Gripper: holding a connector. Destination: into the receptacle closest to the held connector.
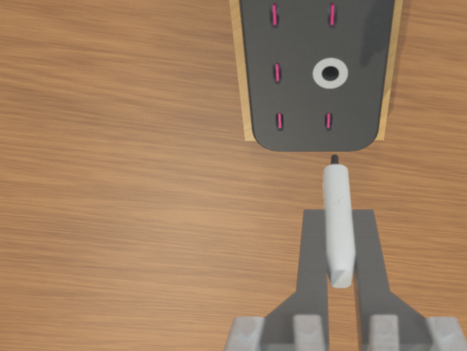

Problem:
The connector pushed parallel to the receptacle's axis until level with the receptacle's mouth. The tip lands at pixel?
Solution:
(331, 122)
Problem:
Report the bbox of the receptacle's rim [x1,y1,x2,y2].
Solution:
[324, 112, 332, 131]
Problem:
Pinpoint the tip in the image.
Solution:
(334, 162)
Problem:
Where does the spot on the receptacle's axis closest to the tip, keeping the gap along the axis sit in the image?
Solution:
(331, 162)
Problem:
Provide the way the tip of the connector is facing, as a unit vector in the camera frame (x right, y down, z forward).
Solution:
[0.00, -0.70, 0.71]
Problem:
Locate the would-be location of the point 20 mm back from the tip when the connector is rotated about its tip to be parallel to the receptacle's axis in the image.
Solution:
(337, 205)
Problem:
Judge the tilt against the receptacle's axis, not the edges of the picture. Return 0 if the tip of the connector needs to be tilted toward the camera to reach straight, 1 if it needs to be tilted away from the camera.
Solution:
1
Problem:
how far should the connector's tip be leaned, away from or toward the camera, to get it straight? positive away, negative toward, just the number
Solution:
+2°
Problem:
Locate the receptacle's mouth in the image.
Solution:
(328, 122)
